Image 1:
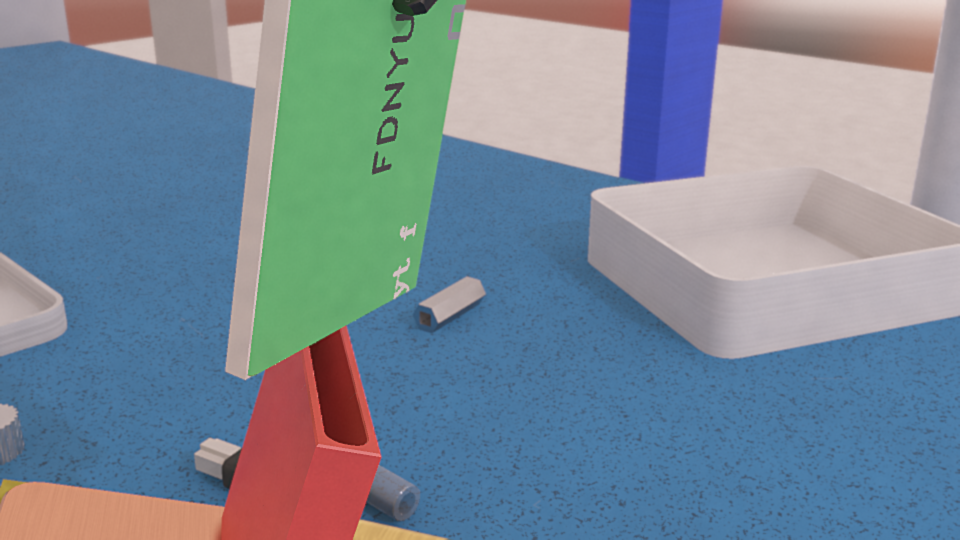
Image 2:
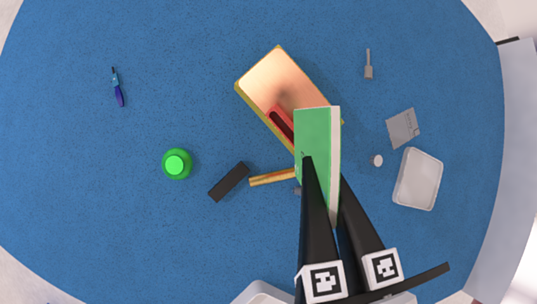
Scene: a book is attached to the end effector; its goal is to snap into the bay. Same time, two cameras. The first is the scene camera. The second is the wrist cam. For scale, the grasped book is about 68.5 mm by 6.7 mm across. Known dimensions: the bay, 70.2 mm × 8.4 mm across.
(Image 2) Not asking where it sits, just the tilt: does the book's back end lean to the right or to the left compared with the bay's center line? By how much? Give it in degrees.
6 degrees right
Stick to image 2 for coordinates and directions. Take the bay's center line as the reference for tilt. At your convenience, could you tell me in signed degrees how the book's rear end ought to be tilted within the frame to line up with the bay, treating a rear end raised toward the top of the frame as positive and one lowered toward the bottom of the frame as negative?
-6°
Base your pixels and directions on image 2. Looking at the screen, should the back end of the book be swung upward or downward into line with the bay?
downward
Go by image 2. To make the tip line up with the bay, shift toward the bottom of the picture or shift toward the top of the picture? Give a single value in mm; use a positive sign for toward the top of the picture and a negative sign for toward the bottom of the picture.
4.2
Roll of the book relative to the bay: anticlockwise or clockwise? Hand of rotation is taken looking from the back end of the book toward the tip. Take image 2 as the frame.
Clockwise
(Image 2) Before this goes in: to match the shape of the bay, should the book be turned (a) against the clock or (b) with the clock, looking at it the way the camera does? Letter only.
a
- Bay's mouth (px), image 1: (329, 357)
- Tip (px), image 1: (333, 323)
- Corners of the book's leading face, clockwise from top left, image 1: (227, 369), (397, 281), (415, 287), (249, 378)
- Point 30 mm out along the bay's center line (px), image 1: (369, 232)
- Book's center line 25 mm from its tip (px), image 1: (348, 217)
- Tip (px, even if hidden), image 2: (297, 143)
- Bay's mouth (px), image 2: (293, 138)
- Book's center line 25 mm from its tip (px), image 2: (302, 147)
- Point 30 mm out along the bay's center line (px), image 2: (295, 145)
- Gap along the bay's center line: 5.7 mm
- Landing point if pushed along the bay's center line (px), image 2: (297, 142)
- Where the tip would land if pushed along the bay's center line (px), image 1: (326, 345)
